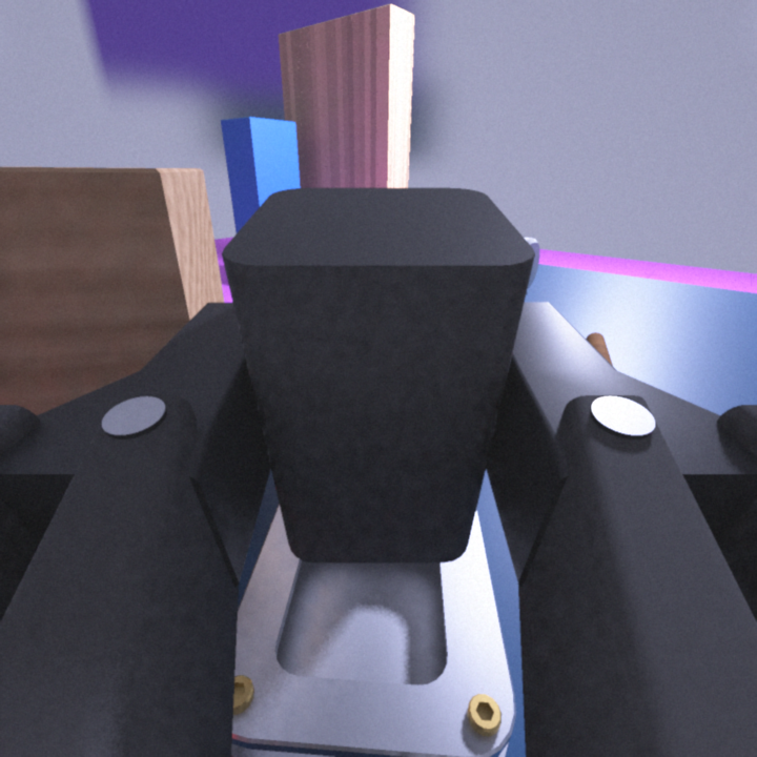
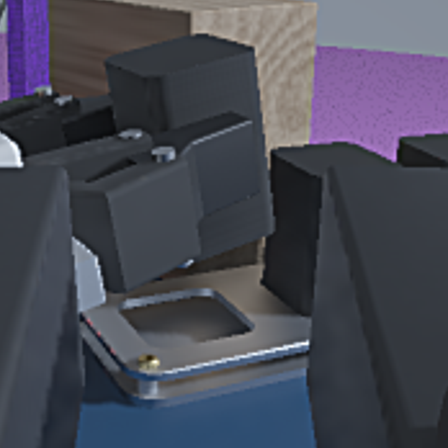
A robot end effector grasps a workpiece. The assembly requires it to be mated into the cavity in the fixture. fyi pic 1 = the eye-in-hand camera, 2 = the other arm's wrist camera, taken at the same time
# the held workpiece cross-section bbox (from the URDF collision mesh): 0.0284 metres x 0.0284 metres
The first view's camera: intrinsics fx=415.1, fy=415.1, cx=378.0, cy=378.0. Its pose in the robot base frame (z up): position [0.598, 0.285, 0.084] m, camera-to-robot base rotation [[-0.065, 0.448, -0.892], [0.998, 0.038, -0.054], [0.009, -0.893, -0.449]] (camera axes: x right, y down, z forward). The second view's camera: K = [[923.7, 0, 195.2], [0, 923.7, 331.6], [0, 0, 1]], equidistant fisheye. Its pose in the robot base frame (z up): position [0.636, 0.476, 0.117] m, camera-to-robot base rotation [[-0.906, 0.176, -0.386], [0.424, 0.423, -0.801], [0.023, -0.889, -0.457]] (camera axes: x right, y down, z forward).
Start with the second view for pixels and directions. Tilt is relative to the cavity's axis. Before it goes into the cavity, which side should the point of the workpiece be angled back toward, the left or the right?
It should be angled back toward the left.

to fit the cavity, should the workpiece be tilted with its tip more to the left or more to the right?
left

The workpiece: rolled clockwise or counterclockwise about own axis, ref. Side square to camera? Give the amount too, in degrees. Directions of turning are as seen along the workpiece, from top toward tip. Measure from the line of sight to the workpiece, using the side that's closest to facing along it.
26° counterclockwise

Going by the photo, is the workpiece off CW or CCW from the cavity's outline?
It's off 4° CCW.

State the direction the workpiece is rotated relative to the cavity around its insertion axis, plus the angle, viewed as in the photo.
counterclockwise, 4°

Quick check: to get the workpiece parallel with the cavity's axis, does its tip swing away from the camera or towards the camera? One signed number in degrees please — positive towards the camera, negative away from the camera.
4

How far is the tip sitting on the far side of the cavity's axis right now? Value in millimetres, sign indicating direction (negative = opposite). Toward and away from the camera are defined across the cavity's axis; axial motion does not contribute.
-0.1
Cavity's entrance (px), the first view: [366, 596]
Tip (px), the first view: [378, 486]
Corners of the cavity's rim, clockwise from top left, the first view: [307, 532], [438, 539], [450, 687], [267, 673]
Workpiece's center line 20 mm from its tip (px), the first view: [378, 399]
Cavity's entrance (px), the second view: [184, 316]
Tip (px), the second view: [203, 230]
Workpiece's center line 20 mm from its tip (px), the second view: [192, 156]
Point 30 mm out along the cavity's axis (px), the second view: [186, 208]
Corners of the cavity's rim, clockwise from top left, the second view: [111, 303], [211, 285], [262, 330], [154, 352]
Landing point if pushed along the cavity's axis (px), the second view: [201, 316]
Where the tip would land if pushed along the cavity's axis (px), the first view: [377, 579]
